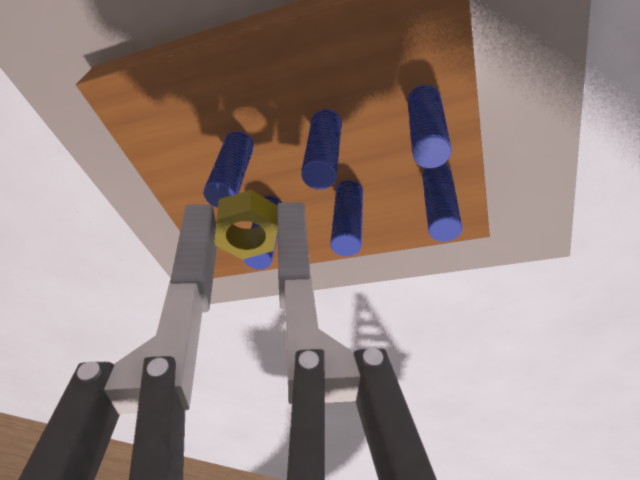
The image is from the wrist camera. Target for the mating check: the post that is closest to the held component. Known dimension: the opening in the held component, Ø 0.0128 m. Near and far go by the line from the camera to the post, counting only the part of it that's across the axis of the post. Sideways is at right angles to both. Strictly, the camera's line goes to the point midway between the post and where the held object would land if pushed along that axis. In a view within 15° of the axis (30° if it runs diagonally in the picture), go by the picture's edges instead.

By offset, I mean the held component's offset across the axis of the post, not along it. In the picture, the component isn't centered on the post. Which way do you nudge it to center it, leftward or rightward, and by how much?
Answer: Leftward, 11 mm
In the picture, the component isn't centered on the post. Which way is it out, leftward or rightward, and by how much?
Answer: Rightward, 11 mm
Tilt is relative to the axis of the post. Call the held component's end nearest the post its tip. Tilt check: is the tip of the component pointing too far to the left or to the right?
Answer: left
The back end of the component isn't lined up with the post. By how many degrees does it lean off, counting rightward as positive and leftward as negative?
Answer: +9°
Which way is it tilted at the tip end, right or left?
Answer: left
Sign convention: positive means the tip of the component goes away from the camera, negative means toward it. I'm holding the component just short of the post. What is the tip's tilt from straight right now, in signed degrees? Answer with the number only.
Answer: 3
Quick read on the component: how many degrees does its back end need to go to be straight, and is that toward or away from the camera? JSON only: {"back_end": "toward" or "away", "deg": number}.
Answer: {"back_end": "away", "deg": 3}
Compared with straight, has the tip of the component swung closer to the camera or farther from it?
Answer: farther
